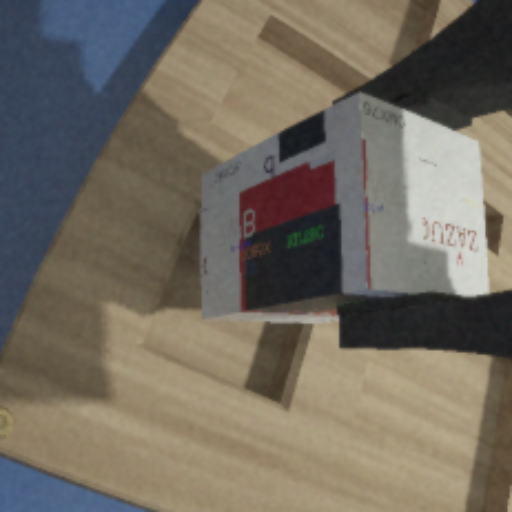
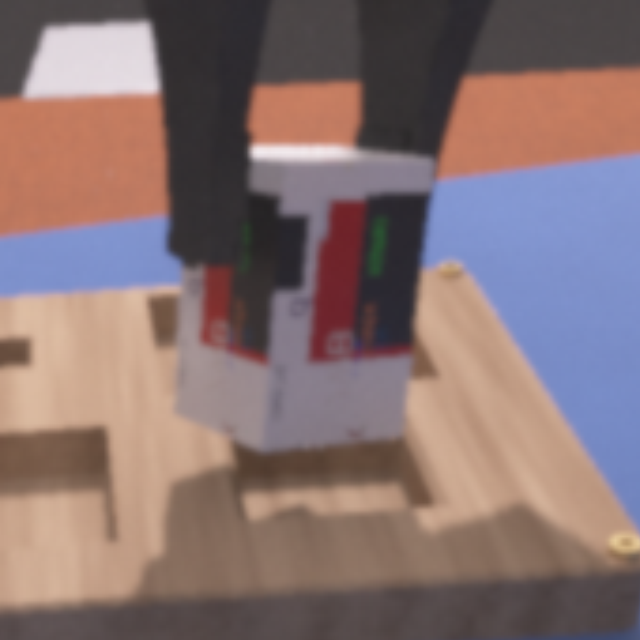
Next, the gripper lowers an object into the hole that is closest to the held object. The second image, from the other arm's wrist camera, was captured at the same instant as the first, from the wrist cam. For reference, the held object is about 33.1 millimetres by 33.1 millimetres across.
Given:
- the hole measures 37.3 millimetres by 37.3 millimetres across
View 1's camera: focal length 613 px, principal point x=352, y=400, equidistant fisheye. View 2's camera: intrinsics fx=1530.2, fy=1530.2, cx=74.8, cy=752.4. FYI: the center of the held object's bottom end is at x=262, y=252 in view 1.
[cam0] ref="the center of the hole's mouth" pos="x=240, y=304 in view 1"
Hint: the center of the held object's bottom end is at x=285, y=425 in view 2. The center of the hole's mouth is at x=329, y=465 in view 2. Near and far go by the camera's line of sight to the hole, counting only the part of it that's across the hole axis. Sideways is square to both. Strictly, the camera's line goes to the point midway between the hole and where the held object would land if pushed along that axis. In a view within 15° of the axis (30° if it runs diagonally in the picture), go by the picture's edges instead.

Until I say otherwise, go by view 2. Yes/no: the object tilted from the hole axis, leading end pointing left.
yes
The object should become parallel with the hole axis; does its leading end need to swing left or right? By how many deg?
right, 3.2°
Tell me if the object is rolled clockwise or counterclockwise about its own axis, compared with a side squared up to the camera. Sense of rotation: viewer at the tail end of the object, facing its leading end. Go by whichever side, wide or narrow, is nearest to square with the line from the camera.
counterclockwise
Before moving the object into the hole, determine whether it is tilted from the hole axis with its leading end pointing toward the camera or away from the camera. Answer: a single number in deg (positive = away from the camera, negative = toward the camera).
-12.3
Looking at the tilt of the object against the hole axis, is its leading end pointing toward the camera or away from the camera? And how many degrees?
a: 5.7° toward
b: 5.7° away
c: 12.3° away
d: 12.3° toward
d
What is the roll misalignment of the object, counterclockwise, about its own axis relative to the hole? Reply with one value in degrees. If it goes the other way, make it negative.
+25.7
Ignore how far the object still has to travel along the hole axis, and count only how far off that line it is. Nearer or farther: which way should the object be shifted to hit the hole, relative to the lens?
Farther
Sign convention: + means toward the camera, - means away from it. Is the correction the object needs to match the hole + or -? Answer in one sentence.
The correction is -.
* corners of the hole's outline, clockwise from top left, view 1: x=199, y=209, x=321, y=274, x=283, y=402, x=145, y=341
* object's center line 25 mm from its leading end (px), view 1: x=332, y=231
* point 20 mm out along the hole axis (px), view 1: x=277, y=278
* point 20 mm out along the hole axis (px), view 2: x=333, y=374
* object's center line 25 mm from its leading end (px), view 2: x=296, y=297
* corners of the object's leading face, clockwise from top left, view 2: x=173, y=414, x=306, y=401, x=402, y=436, x=261, y=451
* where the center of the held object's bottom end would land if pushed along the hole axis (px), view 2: x=284, y=474
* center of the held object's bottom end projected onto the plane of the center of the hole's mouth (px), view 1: x=243, y=267
